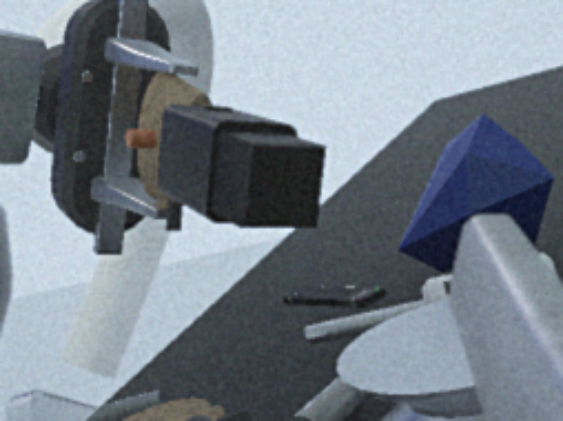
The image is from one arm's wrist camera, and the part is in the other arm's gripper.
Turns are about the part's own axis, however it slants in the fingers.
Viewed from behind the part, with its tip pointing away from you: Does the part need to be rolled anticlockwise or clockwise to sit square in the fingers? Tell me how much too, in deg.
2° anticlockwise
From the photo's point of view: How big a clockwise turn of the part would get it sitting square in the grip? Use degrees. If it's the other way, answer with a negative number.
2
